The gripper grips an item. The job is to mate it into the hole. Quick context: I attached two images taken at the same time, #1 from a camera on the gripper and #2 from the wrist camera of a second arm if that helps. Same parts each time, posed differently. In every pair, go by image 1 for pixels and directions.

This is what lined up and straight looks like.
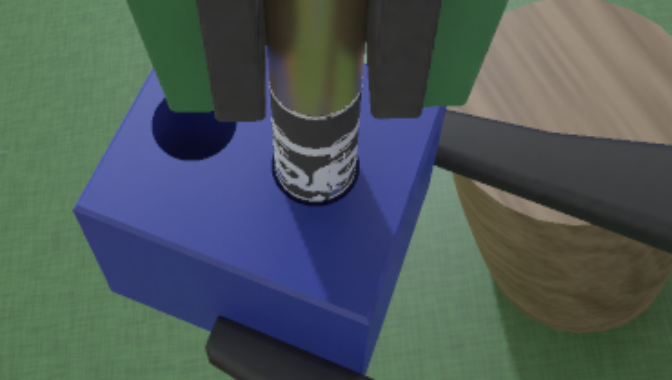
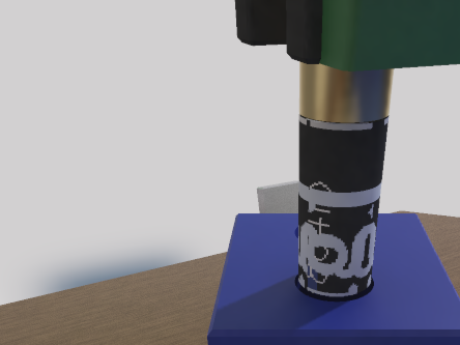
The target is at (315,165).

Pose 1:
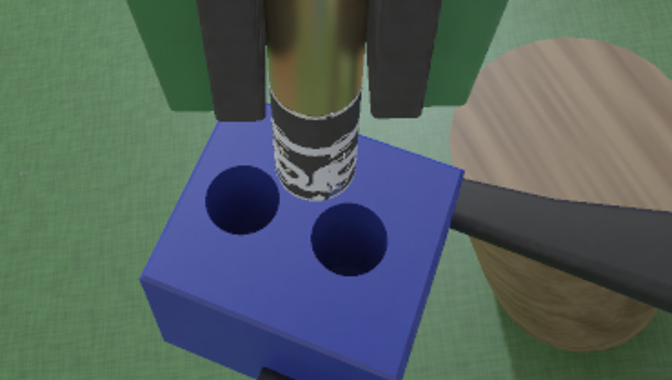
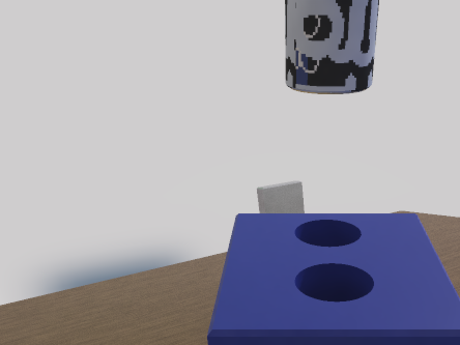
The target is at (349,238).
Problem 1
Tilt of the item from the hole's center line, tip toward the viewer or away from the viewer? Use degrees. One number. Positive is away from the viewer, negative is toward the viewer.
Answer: 0
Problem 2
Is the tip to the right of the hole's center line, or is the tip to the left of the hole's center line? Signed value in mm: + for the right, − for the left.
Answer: -5

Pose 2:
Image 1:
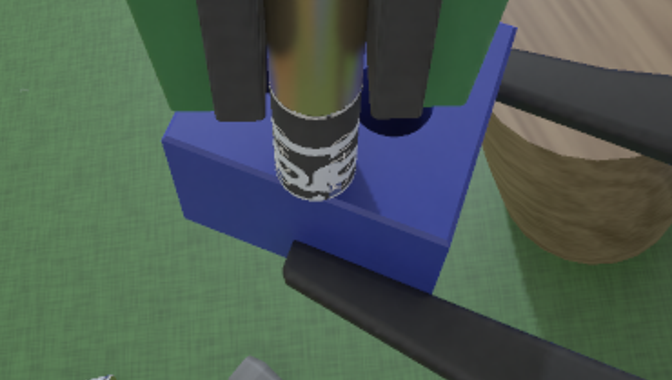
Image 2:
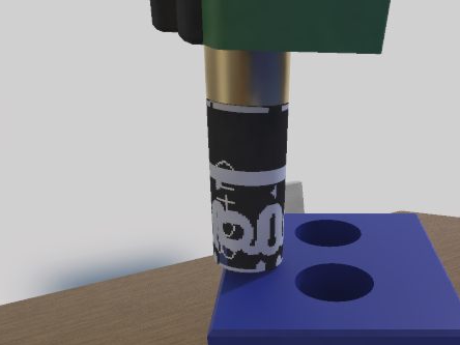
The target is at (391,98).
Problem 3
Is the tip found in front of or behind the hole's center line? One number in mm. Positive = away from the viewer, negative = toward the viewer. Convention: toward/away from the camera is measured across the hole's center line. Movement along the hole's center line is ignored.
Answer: -11
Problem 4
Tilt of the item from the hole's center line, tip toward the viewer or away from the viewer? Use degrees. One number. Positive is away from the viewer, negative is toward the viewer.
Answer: -3
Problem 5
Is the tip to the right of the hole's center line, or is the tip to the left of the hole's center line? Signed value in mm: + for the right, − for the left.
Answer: -9

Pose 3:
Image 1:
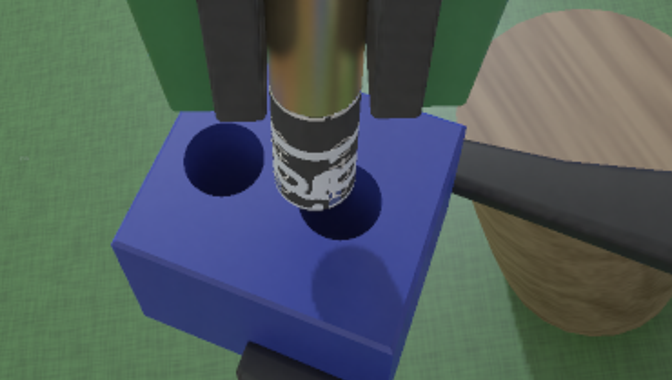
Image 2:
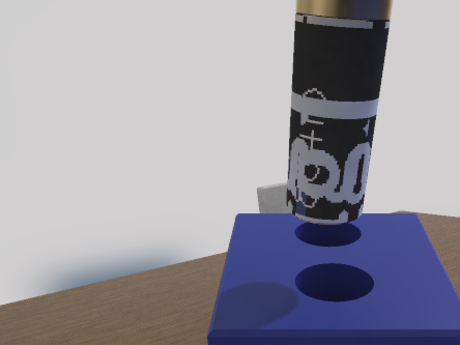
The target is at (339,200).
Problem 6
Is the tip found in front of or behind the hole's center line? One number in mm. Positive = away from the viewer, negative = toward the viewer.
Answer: -1
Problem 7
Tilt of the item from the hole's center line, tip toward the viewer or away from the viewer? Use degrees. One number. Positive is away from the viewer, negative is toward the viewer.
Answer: -3
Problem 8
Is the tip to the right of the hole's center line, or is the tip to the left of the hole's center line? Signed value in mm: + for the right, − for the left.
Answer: -3
